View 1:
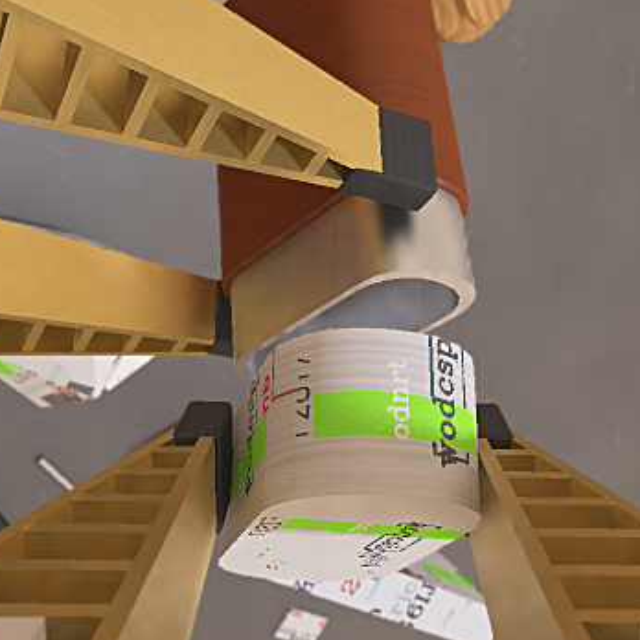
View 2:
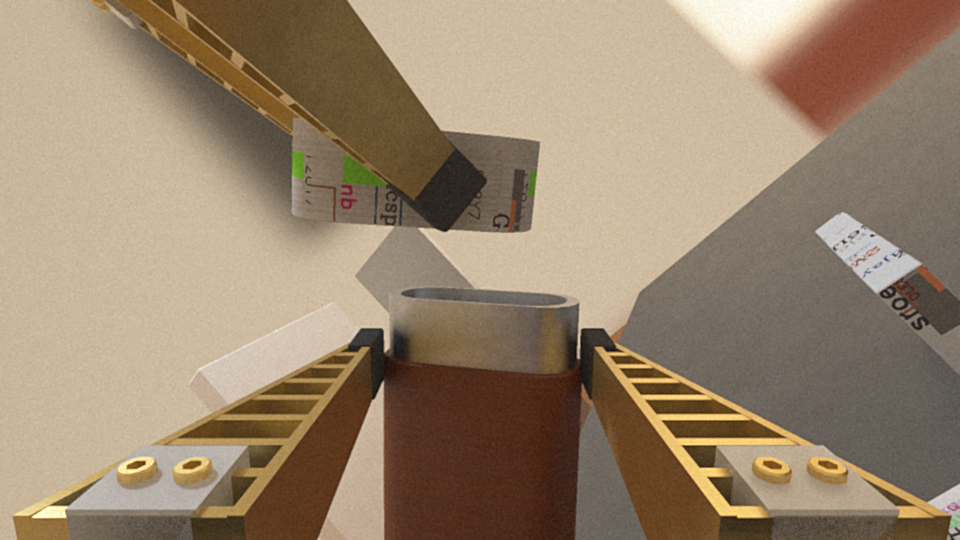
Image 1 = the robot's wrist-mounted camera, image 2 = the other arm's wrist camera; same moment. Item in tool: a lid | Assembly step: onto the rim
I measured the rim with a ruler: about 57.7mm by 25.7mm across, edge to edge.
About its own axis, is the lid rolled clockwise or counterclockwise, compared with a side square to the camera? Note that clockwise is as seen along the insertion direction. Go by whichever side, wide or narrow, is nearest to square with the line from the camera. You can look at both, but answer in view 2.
Counterclockwise

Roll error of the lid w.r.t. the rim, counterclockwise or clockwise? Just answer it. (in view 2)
Counterclockwise

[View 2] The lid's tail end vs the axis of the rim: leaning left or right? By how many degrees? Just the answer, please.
Right, 3°

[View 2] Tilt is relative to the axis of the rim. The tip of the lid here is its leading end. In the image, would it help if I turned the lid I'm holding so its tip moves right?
Yes

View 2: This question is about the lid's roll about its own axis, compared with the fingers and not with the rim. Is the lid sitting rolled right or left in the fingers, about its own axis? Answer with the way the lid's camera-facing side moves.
Left

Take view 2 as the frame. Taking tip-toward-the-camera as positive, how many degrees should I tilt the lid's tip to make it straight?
5 degrees

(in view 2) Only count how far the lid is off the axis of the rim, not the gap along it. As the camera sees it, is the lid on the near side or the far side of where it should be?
the near side

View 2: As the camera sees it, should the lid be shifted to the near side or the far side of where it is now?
the far side

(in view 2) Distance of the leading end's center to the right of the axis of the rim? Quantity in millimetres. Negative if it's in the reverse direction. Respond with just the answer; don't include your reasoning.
-19.6

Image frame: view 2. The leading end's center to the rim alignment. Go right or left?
Right
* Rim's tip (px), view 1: (348, 335)
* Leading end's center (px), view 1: (338, 403)
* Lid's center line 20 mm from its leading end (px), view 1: (337, 523)
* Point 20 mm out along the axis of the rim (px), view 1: (359, 431)
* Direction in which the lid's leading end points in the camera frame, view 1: [0.01, -0.89, 0.45]
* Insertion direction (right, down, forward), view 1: [-0.09, -0.88, 0.47]
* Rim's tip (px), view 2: (482, 295)
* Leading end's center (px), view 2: (415, 220)
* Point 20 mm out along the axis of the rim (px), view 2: (484, 229)
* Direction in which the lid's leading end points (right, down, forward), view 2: [-0.09, 0.98, 0.20]
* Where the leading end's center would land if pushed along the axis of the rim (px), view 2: (414, 302)
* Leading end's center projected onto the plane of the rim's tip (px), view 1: (326, 282)

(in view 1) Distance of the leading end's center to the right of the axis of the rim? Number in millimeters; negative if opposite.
-3.1

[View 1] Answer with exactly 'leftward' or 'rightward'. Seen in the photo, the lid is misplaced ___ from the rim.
leftward

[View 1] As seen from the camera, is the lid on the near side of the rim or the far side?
near
